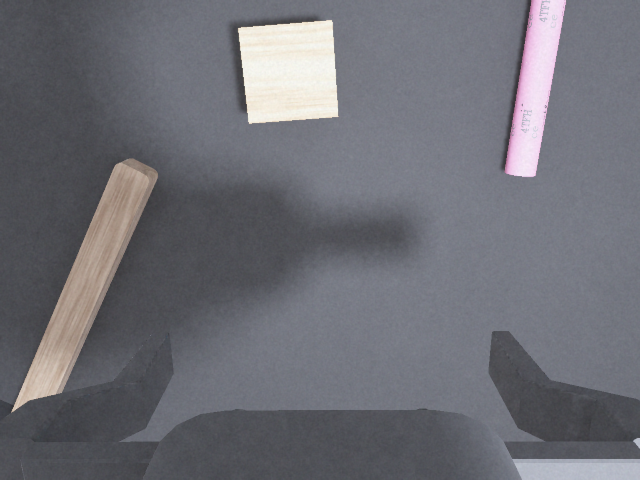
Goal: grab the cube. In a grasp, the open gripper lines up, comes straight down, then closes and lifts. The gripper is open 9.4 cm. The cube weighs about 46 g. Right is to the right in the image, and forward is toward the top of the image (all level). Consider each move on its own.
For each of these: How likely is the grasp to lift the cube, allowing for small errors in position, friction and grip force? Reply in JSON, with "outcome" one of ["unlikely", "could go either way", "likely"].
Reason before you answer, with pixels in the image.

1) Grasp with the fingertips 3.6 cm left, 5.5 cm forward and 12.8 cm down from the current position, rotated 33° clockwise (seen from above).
Open fingertips: (172, 68) and (337, 174)
Their height above the table: 3.3 cm
Way in: clear.
The fingers overlap it by 0.9 cm from their tips.
They meet a corner or a slope.
That's too steep for friction to hold.
Answer: {"outcome": "unlikely"}

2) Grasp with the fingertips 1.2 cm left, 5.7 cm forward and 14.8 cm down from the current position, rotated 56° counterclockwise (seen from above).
Open fingertips: (260, 188) and (357, 35)
Their height above the table: 1.3 cm
Way in: clear.
The fingers overlap it by 3.0 cm from their tips.
They meet a corner or a slope.
That's too steep for friction to hold.
Answer: {"outcome": "unlikely"}

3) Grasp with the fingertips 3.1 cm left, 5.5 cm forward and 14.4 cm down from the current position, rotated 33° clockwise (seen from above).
Open fingertips: (190, 67) and (345, 167)
Their height above the table: 1.6 cm
Way in: clear.
The fingers overlap it by 2.6 cm from their tips.
They meet a corner or a slope.
That's too steep for friction to hold.
Answer: {"outcome": "unlikely"}

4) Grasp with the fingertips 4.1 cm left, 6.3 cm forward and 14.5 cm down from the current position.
Open fingertips: (160, 104) and (341, 102)
Their height above the table: 1.6 cm
Way in: clear.
The fingers overlap it by 2.6 cm from their tips.
Width at the pads: 4.3 cm
Once gripped, the pads press on it about 5° from head-on.
Weight: about 46 g
Center of mass: (292, 73), 1.7 cm horizontally from the middle of where it's gripped
The pads can hold that.
Answer: {"outcome": "likely"}

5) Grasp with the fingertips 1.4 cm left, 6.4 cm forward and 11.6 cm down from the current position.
Open fingertips: (199, 106) and (401, 103)
Their height above the table: 4.5 cm
Way in: clear.
Between the pads: nothing. They close 0.2 cm short of it.
Answer: {"outcome": "unlikely"}
